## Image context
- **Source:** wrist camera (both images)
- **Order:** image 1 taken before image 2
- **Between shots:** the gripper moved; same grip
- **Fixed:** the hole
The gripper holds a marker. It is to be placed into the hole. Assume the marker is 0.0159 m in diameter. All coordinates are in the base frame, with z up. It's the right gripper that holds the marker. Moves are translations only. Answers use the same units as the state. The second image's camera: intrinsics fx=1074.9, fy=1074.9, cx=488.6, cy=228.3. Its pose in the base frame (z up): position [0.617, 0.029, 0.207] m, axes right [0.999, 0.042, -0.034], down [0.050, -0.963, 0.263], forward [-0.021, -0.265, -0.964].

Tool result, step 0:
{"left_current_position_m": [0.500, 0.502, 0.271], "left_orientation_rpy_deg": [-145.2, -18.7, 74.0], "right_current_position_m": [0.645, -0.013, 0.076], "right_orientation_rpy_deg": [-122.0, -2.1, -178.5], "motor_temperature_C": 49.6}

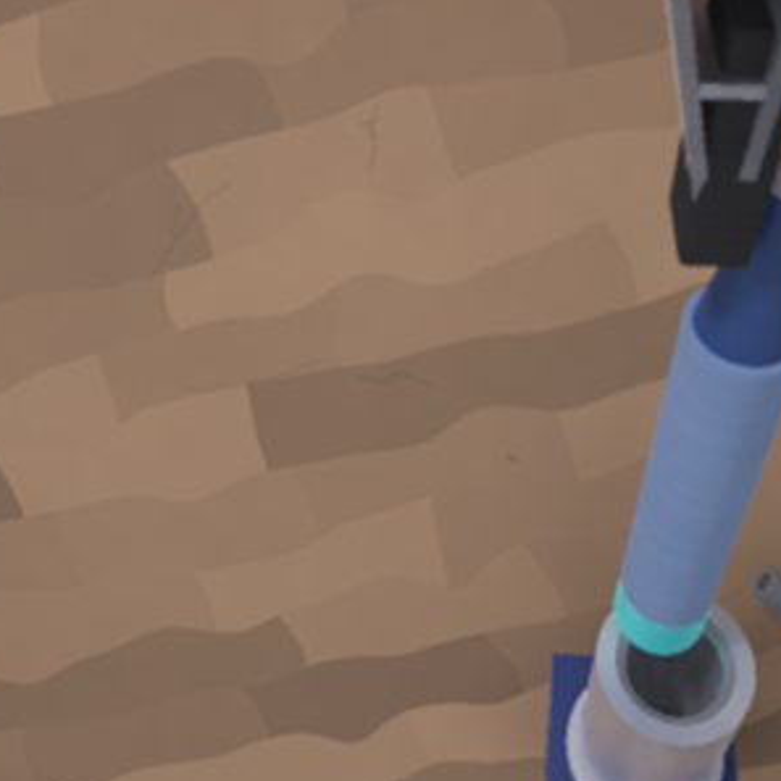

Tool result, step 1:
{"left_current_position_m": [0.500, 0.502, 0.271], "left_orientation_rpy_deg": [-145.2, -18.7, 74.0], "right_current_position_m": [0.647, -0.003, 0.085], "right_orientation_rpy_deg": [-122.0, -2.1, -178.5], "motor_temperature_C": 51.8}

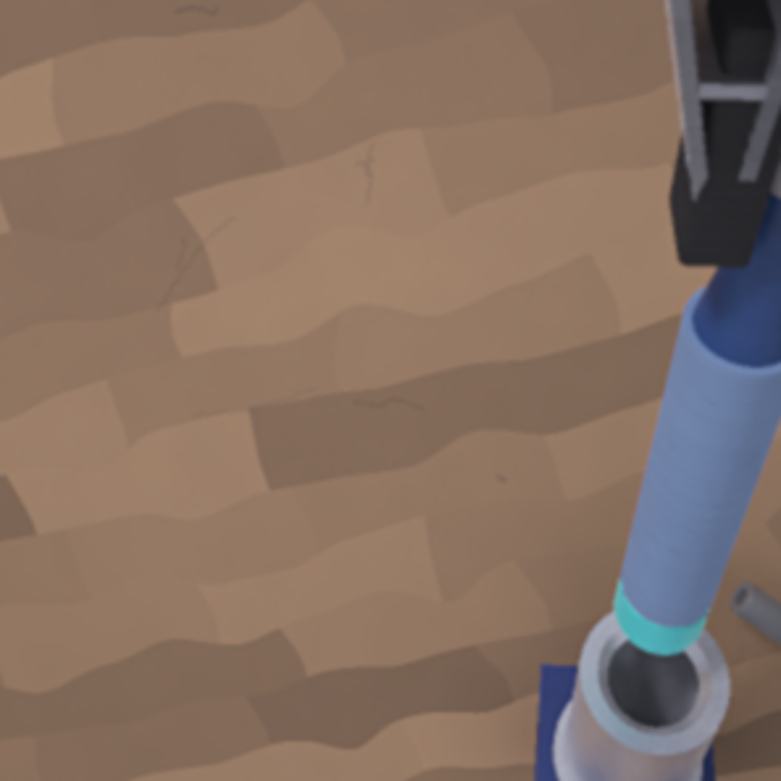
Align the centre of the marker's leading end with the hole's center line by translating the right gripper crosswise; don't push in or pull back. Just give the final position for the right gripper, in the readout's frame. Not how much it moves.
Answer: [0.648, -0.006, 0.090]
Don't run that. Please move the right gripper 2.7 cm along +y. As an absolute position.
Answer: [0.647, 0.024, 0.085]
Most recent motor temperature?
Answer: 51.8 C
